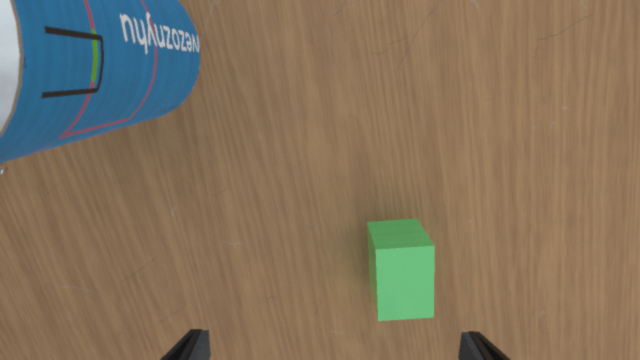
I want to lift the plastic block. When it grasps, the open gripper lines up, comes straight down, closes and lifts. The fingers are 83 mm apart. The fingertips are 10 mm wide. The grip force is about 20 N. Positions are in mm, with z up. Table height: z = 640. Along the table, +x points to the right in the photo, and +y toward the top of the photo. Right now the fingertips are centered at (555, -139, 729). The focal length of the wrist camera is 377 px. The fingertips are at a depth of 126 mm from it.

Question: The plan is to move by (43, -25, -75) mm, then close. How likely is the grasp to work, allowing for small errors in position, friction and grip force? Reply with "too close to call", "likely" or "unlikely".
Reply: likely
